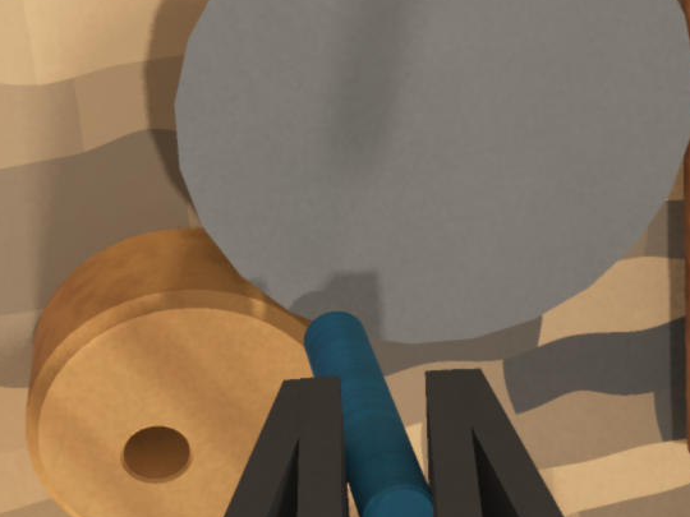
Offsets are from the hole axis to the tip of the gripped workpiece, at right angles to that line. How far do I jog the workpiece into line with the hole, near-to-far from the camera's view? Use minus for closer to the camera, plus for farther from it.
+23.5 mm
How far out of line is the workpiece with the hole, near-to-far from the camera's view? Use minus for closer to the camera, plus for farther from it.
-23.5 mm
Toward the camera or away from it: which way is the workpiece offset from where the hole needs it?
Toward
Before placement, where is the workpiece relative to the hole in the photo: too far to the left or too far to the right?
It's too far to the right.
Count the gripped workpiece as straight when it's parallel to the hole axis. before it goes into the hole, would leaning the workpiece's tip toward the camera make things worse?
no
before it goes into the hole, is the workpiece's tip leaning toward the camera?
no
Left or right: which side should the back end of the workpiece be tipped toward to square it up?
Left
